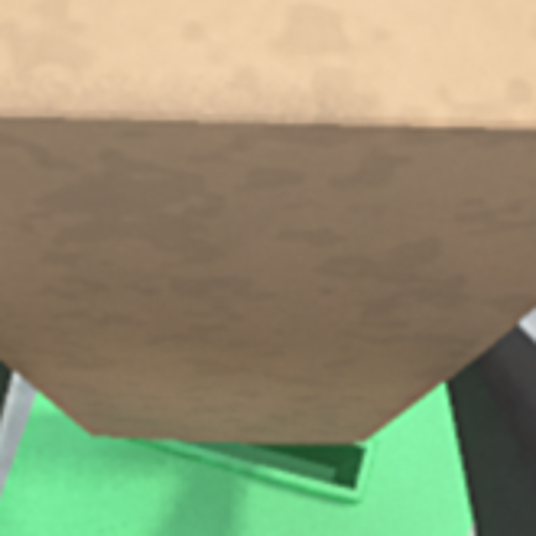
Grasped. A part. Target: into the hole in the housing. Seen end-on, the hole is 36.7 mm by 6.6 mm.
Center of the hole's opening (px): (237, 435)
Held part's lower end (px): (228, 420)
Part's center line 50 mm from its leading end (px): (230, 344)
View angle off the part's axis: 7°

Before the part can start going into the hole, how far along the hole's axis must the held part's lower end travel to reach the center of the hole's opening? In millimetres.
Unclear from nearly end-on: roughly 7 to 22 mm. A side view would help.
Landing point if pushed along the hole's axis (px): (227, 429)
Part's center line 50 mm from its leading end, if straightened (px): (230, 344)

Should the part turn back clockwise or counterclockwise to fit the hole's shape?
clockwise

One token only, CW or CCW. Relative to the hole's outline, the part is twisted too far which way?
CCW

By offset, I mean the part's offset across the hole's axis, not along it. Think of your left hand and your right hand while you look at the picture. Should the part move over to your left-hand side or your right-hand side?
It should move over to the right-hand side.

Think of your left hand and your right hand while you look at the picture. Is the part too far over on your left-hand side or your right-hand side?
It's too far over on the left-hand side.

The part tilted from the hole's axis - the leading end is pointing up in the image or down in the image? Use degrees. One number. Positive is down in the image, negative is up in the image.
0

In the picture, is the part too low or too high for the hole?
It's too high in the picture.

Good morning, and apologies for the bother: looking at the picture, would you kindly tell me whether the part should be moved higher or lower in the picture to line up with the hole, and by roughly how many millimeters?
Lower, by 0.9 mm
